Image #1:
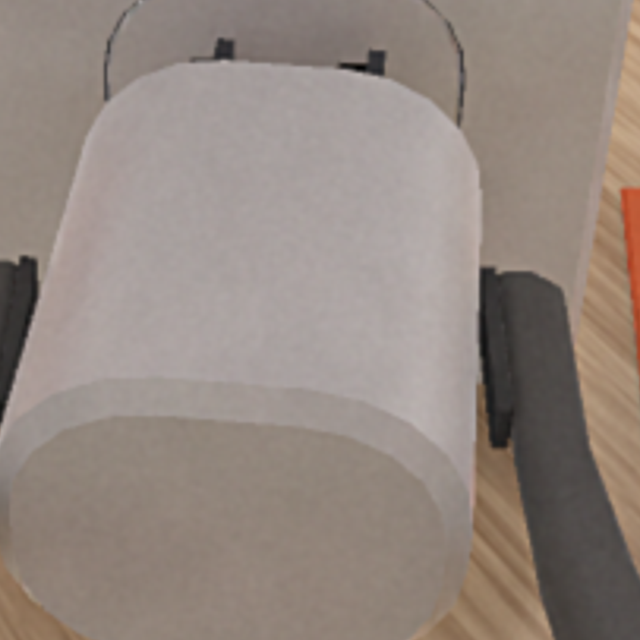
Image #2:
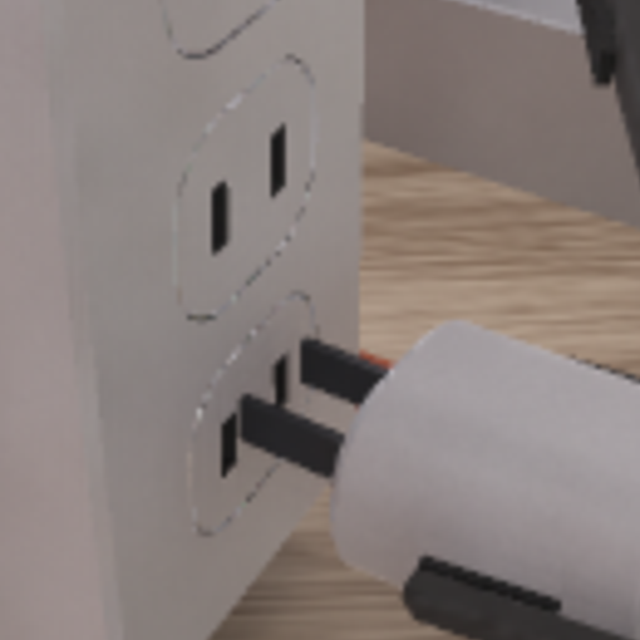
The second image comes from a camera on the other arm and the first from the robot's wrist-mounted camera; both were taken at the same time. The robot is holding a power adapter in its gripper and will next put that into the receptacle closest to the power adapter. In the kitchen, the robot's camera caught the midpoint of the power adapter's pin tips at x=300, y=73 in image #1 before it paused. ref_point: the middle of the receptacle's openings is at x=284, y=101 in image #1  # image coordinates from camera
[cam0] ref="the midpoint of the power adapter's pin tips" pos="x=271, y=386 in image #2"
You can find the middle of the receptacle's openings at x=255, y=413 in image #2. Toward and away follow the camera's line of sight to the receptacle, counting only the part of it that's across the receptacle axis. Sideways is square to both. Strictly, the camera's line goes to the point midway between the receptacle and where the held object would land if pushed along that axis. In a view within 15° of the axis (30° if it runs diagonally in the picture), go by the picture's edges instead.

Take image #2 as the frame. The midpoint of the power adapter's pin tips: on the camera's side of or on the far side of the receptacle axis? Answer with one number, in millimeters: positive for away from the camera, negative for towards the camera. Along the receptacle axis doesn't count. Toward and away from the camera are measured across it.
-1.7
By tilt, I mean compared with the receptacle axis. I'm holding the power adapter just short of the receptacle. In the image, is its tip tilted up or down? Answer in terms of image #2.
Up
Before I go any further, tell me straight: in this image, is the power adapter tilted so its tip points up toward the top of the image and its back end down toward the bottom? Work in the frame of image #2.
Yes
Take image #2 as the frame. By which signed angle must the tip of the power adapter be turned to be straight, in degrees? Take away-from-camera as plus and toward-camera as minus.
-4°
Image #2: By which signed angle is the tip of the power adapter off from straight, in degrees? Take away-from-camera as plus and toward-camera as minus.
+4°
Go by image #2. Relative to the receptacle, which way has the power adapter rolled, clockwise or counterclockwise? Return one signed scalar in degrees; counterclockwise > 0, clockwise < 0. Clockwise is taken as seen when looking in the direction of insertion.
0
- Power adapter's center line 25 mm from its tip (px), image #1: x=272, y=256
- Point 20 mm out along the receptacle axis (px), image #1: x=283, y=244
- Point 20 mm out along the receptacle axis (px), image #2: x=408, y=465
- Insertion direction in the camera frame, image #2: [-0.88, -0.20, 0.43]
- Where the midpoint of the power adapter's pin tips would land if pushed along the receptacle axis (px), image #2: x=260, y=382
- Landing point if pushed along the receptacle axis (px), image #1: x=300, y=64
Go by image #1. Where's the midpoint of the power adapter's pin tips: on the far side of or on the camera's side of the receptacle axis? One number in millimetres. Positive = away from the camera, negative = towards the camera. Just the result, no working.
-3.8
